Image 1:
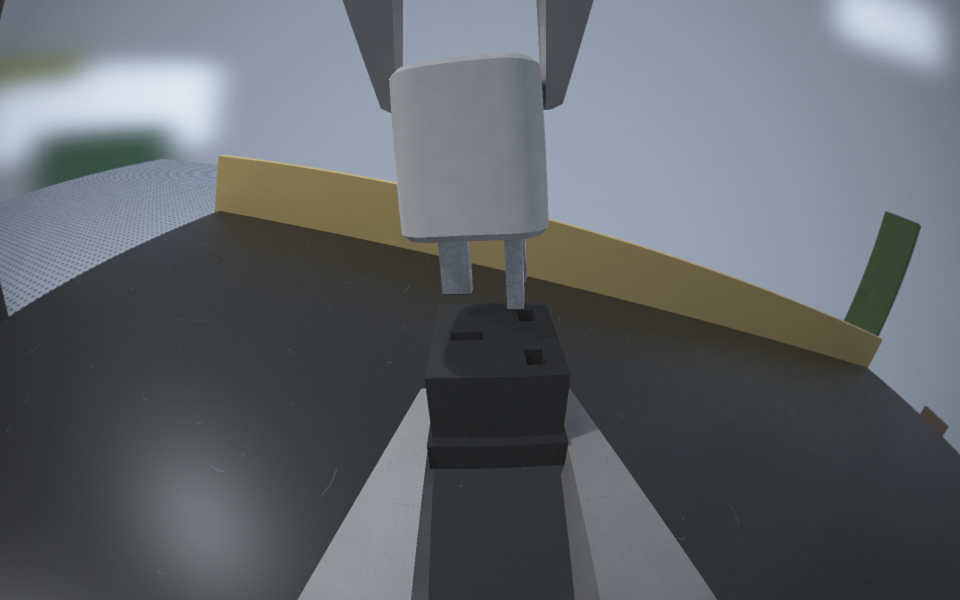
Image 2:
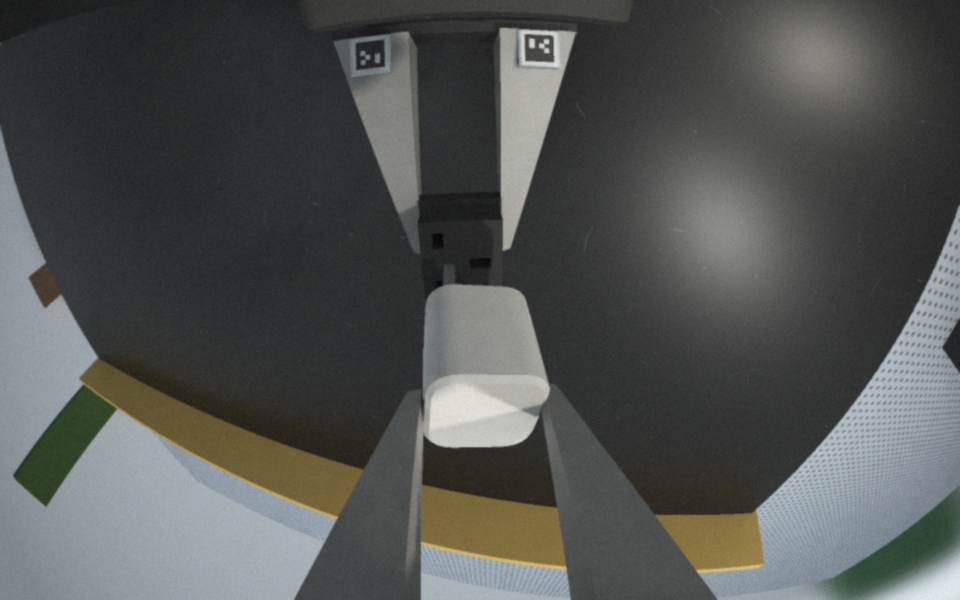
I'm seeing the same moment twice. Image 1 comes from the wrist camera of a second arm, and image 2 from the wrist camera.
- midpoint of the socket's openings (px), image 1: (494, 334)
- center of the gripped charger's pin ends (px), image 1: (484, 292)
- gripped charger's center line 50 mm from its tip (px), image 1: (472, 110)
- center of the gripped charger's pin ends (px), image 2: (469, 293)
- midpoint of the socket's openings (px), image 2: (462, 264)
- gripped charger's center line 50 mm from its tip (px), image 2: (481, 392)
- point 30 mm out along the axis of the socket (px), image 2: (463, 306)
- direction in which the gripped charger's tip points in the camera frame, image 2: [-0.09, -0.64, 0.76]
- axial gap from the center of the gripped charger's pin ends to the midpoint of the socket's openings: 8.3 mm
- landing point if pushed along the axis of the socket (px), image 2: (468, 282)
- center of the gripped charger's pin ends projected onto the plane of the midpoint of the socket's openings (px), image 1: (484, 319)

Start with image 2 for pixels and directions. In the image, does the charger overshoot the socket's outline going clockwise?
Yes.

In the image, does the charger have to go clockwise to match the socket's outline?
No.

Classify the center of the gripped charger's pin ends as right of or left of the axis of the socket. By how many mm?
right, 2.5 mm

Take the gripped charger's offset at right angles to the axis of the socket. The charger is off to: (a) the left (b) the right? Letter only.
b

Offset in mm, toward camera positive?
-8.9 mm

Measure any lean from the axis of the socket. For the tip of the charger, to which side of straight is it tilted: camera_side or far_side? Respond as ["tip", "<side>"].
["tip", "camera_side"]

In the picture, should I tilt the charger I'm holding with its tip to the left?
No
